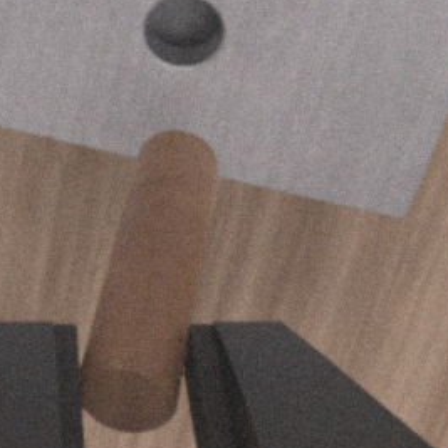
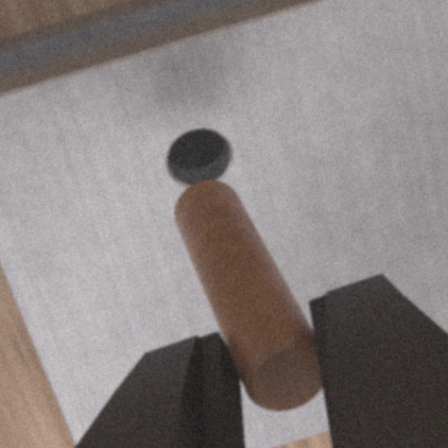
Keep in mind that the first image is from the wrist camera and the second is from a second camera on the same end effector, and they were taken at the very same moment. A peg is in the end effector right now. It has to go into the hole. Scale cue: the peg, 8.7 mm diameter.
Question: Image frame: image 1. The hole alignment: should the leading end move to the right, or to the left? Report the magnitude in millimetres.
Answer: Left, 0.8 mm
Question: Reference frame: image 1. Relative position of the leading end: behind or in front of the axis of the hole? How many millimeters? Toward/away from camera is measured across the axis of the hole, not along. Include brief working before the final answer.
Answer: Image 1: leading end at (178, 160), hole at (183, 33)
Image 2: leading end at (206, 208), hole at (199, 159)
Let g be the gap along the axis, d the offset away from image 1's camera, and s the offset to the right in image 1
s ≈ 0.8 mm
In image 1 it looks 13.6 mm out along the axis: 0.44 g + 0.9 d - 0.01 s = 13.6
In image 2 it looks 6.2 mm out along the axis: 0.51 g - 0.86 d + 0.09 s = 6.2
Solving: g = 20.6 mm, d = 5.1 mm
Answer: Behind, 5.1 mm
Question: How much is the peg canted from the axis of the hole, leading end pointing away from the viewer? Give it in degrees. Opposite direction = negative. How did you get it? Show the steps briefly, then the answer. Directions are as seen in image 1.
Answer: If it were straight, the peg would be seen about 32° from end-on
It's seen about 35° from end-on
Its back end leans 35 - 32 = 3° away from the viewer, so its leading end points toward the viewer
Answer: -3
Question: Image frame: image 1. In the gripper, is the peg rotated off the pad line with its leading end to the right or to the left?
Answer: Right
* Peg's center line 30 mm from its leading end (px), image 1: (136, 350)
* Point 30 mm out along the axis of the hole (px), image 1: (170, 168)
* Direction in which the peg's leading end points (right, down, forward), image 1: [0.23, -0.54, 0.81]
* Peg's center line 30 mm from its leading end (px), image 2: (271, 342)
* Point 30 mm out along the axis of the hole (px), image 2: (240, 277)
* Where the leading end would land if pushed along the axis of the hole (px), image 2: (181, 134)
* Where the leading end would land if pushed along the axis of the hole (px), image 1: (186, 71)
